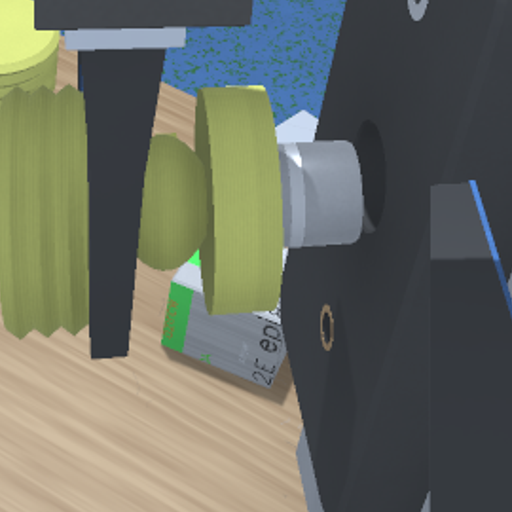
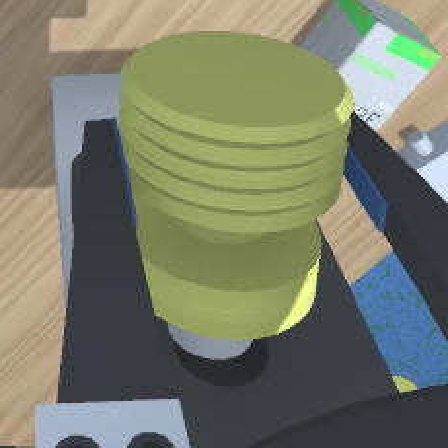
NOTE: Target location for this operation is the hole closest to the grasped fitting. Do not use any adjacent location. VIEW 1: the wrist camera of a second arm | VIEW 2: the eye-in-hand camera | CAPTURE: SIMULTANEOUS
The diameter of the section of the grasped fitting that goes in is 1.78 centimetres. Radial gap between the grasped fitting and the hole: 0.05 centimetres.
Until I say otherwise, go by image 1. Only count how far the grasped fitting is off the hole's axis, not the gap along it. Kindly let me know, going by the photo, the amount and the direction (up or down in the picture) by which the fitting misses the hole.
Down, 2.6 mm

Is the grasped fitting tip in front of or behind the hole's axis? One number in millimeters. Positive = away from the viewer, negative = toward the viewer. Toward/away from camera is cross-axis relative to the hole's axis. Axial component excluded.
-0.5

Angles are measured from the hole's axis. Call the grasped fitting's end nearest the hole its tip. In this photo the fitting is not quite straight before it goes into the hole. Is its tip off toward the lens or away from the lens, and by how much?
Toward the lens, 6°

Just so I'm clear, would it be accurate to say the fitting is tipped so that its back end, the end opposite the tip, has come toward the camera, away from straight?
No

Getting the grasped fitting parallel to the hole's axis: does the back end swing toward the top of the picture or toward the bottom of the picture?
up

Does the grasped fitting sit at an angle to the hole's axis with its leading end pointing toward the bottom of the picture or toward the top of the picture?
up
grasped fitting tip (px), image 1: [352, 191]
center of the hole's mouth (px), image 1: [367, 176]
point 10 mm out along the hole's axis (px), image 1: [313, 176]
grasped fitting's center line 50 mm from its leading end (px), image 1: [61, 208]
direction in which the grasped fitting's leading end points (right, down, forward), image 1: [0.99, -0.03, 0.16]
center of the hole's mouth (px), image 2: [220, 344]
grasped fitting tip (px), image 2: [209, 327]
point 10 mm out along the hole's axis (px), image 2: [223, 309]
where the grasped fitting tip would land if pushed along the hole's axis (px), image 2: [208, 338]
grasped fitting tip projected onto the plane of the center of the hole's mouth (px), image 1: [368, 191]

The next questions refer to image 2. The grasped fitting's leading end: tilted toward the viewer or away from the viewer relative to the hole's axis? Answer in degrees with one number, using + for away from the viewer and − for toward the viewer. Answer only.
-6

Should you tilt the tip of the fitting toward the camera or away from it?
away
